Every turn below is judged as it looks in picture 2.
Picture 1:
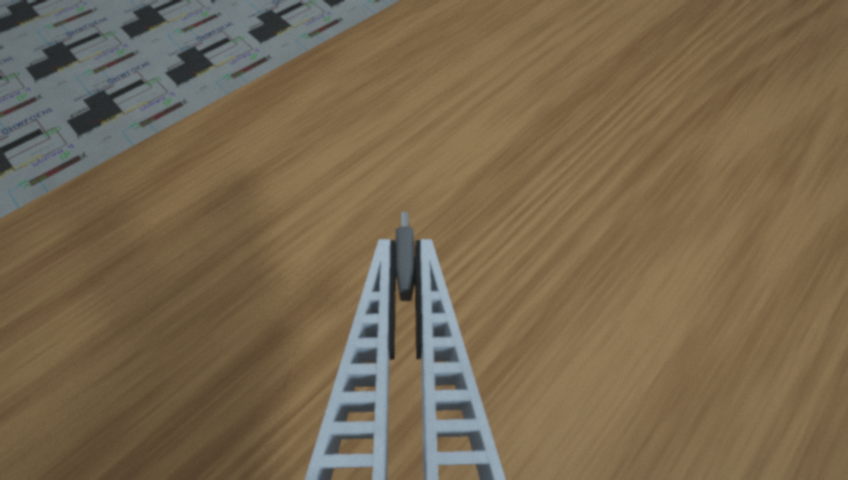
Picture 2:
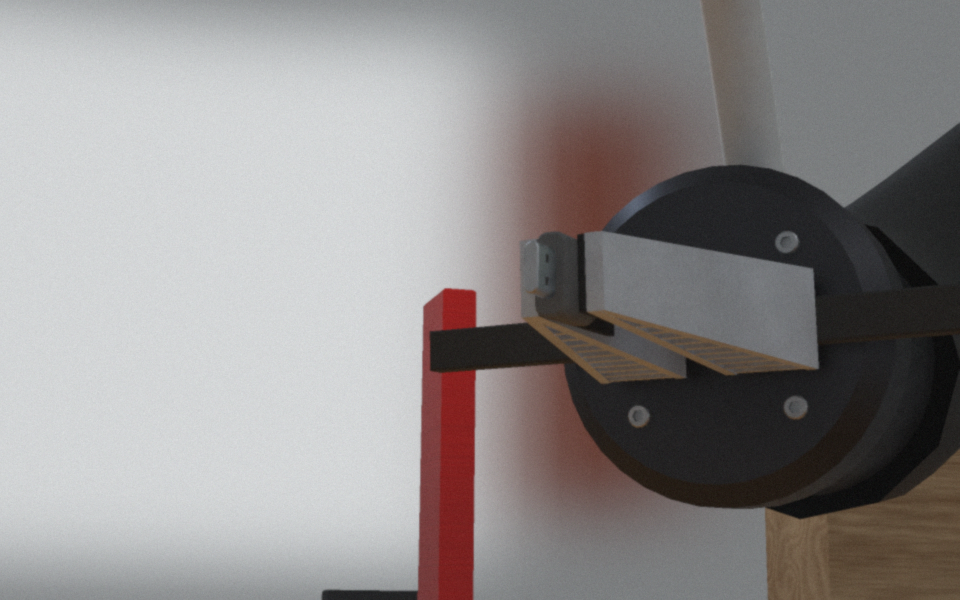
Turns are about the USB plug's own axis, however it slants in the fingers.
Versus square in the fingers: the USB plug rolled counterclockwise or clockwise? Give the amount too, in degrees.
3° clockwise
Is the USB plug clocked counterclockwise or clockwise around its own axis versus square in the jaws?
clockwise
